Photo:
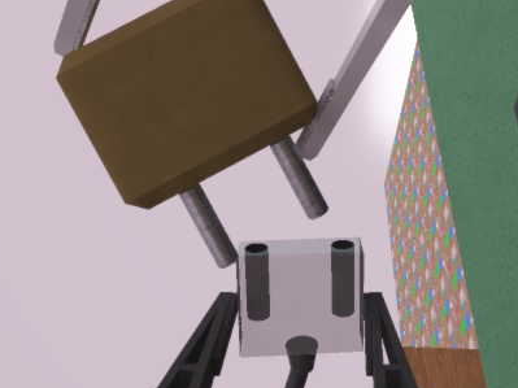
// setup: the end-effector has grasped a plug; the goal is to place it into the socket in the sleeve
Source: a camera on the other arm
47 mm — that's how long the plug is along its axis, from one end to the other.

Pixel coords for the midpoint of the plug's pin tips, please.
(275,239)

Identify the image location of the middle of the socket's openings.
(299,246)

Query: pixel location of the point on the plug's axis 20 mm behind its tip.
(224,145)

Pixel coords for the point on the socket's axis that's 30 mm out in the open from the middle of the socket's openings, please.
(297,114)

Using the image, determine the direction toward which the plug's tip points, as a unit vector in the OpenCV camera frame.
[0.47, 0.88, 0.06]

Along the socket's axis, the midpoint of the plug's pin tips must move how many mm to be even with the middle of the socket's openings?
11.2 mm

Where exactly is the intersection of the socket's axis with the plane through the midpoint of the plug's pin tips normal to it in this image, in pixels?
(298,198)

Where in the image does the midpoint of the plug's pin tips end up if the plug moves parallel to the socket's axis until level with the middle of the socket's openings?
(276,293)

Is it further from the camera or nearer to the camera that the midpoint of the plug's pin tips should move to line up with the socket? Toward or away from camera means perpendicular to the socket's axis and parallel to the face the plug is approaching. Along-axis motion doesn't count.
Further

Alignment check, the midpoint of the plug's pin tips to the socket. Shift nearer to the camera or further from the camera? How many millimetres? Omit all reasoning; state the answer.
21.3 mm further

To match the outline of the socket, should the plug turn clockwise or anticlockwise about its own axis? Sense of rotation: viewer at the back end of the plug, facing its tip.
Clockwise

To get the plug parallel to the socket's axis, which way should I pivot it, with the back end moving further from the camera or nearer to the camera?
Nearer

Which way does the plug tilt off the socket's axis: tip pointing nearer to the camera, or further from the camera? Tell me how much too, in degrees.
13° nearer

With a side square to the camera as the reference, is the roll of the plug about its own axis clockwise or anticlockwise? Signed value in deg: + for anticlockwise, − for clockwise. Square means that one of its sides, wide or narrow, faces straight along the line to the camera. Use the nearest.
-7

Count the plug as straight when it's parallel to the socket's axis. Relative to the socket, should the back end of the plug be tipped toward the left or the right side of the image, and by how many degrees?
Toward the right side, 27 degrees

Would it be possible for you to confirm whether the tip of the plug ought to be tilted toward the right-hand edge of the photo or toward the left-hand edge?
It ought to be tilted toward the left-hand edge.

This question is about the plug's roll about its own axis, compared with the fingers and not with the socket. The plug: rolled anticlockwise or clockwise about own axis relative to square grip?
Clockwise
